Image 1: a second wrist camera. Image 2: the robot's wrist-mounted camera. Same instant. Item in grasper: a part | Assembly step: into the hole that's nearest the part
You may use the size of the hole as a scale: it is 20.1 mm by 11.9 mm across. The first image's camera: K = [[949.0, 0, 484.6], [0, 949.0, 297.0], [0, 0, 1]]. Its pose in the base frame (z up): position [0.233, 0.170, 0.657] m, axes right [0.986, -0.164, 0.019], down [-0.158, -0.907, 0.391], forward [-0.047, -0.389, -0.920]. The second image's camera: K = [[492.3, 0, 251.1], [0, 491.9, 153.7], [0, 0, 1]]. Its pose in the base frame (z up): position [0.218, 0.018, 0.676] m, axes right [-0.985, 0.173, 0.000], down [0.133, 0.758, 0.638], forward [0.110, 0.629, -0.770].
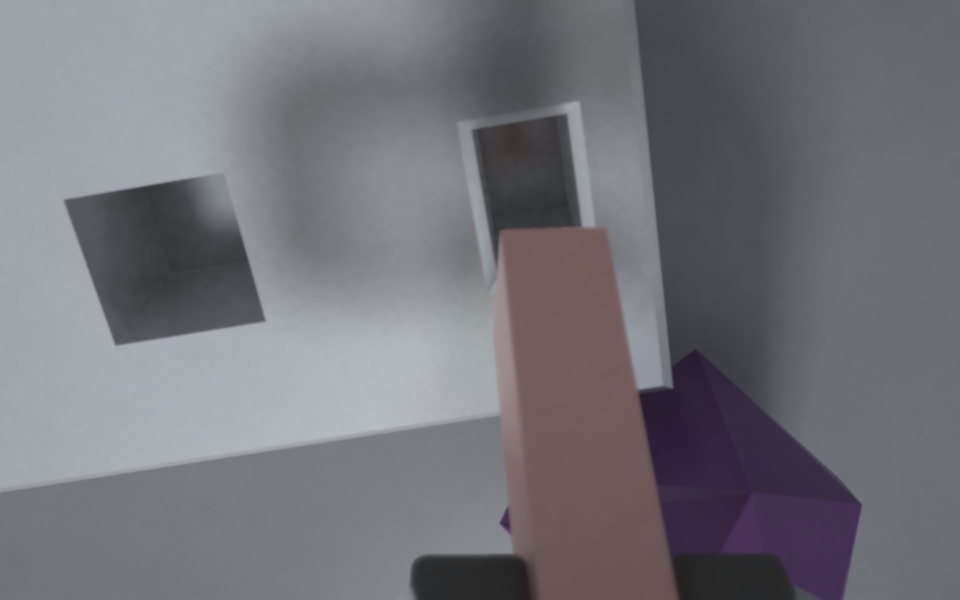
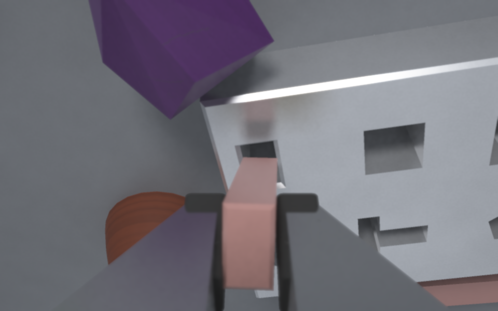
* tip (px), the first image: (544, 278)
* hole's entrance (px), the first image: (531, 202)
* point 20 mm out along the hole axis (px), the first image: (543, 258)
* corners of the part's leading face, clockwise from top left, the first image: (508, 229), (594, 226), (576, 320), (500, 323)
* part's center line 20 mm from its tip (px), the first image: (566, 434)
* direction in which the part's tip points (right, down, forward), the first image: [-0.07, -0.80, 0.59]
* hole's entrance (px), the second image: (261, 167)
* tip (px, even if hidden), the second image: (259, 185)
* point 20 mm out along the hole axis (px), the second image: (262, 207)
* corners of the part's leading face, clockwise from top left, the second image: (246, 159), (274, 160), (273, 211), (245, 210)
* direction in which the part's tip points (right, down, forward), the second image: [0.06, -0.16, 0.99]
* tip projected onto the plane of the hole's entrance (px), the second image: (259, 157)
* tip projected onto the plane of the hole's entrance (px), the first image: (536, 236)
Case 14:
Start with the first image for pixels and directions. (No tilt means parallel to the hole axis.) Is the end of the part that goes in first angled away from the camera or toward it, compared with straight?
toward
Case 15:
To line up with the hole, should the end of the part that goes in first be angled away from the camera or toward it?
away
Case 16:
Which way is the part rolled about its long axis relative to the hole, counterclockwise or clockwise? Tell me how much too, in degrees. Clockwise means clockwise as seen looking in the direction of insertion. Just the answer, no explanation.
9.9° clockwise
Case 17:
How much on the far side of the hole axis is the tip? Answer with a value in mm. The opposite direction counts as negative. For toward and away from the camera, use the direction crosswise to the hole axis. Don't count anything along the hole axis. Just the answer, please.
5
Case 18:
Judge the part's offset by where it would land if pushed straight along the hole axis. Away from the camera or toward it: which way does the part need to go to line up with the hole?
toward
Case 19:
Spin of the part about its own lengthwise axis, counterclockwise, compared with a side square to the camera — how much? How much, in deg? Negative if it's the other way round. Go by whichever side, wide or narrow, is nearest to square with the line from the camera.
-9.5
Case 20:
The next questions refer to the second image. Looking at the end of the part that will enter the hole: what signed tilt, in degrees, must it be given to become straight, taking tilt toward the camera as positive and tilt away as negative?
30.5°
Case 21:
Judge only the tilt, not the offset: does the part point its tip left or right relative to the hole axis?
right
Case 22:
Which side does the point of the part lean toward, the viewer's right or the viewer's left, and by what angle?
The viewer's right, 2.5°
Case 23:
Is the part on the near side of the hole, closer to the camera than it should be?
Yes
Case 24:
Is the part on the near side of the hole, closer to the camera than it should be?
Yes
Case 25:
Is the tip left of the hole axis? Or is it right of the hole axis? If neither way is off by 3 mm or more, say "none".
none
